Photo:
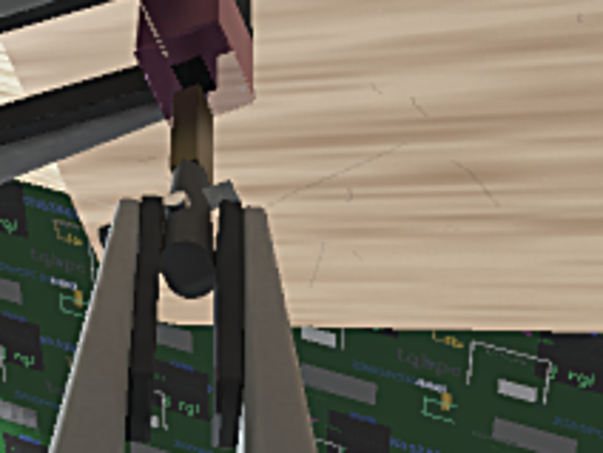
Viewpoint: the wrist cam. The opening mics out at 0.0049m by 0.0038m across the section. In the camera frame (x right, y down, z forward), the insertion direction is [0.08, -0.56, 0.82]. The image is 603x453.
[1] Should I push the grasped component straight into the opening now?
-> Yes. It's lined up and straight, so push it straight in.
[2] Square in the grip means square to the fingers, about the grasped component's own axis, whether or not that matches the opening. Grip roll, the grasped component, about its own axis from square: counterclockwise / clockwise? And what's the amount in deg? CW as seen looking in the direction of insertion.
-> Counterclockwise, 27°
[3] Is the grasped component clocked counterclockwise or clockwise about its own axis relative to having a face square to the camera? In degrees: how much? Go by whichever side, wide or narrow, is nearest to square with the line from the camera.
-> Counterclockwise, 25°
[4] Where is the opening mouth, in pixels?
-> (194, 77)
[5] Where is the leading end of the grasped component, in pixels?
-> (193, 103)
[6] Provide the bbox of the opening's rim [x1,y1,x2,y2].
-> [171, 54, 217, 100]
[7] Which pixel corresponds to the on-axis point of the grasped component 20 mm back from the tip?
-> (190, 193)
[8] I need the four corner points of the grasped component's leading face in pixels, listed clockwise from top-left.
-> (173, 92), (199, 82), (213, 113), (187, 123)
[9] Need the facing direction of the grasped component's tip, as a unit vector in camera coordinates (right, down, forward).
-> [0.08, -0.56, 0.82]
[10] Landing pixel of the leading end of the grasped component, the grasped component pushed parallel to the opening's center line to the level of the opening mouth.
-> (194, 77)
